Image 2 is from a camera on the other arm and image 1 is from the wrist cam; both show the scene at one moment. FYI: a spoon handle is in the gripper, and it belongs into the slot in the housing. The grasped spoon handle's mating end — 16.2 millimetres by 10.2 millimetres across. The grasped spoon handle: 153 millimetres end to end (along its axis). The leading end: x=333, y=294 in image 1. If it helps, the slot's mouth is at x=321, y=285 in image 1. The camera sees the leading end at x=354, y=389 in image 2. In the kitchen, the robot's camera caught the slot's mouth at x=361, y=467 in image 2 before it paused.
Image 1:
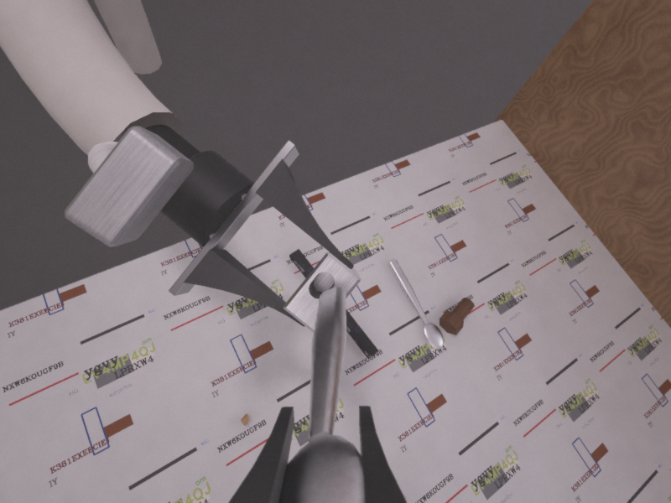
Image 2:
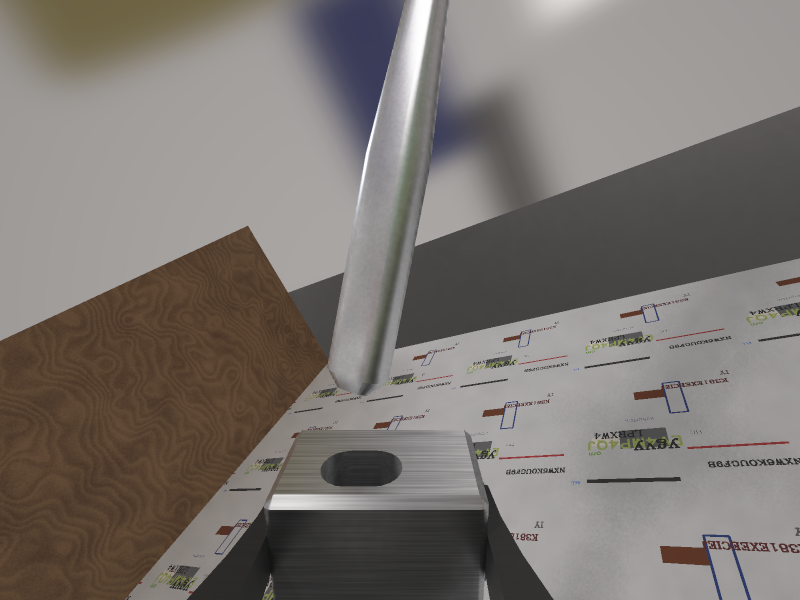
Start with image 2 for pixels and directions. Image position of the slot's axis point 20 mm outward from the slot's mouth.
x=359, y=389
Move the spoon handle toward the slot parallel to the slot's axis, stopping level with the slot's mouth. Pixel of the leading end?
x=356, y=446
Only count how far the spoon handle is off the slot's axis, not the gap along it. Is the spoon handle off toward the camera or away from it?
away
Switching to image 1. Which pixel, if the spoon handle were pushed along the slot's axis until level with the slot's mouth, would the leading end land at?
x=333, y=291
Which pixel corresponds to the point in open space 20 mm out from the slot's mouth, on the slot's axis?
x=319, y=289
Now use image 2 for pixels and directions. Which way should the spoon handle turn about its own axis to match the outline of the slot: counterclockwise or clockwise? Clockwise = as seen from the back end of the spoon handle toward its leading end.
Counterclockwise
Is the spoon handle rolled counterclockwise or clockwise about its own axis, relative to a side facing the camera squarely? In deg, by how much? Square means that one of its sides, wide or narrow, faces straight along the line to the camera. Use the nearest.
Clockwise, 31°
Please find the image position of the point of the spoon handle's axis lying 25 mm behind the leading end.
x=373, y=289
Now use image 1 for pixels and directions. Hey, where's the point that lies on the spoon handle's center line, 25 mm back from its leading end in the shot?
x=331, y=311
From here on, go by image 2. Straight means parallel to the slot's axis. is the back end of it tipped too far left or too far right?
right
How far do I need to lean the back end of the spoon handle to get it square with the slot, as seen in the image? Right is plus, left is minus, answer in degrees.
-12°
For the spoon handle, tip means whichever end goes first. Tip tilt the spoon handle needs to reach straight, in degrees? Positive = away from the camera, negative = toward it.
+8°
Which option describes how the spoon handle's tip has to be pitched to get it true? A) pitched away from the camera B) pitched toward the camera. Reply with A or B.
A
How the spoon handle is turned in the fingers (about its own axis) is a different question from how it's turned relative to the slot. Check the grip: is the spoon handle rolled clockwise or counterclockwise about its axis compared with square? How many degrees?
Counterclockwise, 23°
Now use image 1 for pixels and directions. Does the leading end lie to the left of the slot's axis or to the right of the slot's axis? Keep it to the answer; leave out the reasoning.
Right
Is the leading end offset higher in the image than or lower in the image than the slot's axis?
Lower
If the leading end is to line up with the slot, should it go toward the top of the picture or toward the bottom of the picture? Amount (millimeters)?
Up, 3.7 mm
